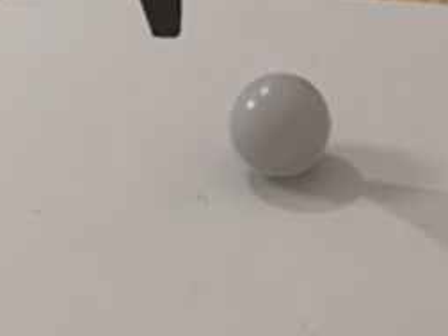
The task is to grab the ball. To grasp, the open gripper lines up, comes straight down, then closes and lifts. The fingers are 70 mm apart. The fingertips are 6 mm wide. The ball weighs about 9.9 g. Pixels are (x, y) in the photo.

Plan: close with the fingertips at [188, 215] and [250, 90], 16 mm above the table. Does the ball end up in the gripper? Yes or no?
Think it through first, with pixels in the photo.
Way in: clear.
The fingers overlap it by 11 mm from their tips.
They only catch its edge, so the first finger pushes it aside.
Answer: No
